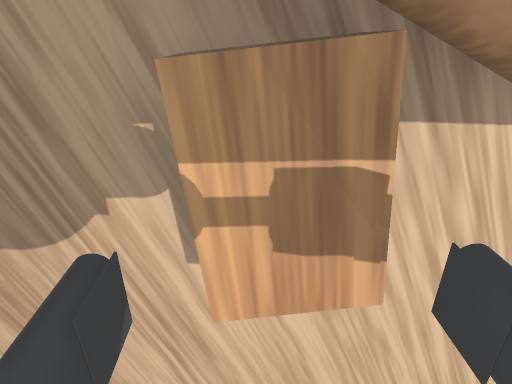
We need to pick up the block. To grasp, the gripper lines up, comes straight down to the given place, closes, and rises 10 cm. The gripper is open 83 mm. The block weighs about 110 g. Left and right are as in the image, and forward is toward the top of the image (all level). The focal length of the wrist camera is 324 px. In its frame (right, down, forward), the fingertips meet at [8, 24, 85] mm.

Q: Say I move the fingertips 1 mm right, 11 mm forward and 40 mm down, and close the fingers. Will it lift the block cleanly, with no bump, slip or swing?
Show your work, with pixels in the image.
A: Open fingertips: [159, 185] and [390, 181]
Their height above the table: 13 mm
Way in: clear.
The fingers overlap it by 20 mm from their tips.
Width at the pads: 63 mm
Once gripped, the pads press on it about 5° from head-on.
Weight: about 110 g
Center of mass: [284, 183], 1 mm horizontally from the middle of where it's gripped
The pads can hold that.
Answer: Yes.

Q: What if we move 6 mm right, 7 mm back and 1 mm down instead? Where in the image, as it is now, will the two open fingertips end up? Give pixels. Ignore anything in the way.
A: [152, 305] and [451, 295]
